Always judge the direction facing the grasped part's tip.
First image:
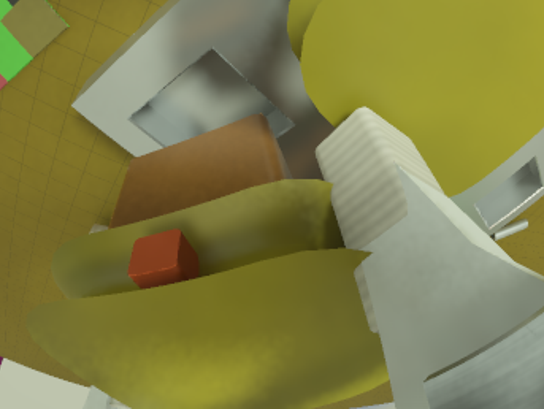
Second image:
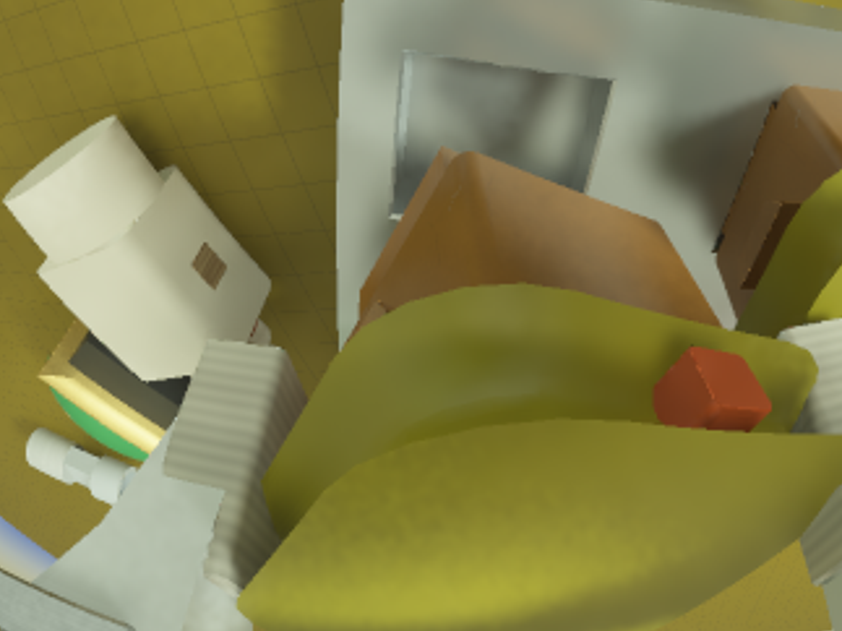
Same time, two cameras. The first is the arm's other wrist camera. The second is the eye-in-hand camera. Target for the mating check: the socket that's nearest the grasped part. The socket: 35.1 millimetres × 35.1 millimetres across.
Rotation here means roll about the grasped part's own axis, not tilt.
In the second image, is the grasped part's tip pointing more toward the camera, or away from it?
Away
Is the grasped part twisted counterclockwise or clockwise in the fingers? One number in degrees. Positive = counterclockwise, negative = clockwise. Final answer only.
30
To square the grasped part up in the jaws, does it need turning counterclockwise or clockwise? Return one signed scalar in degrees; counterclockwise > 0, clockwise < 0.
-30
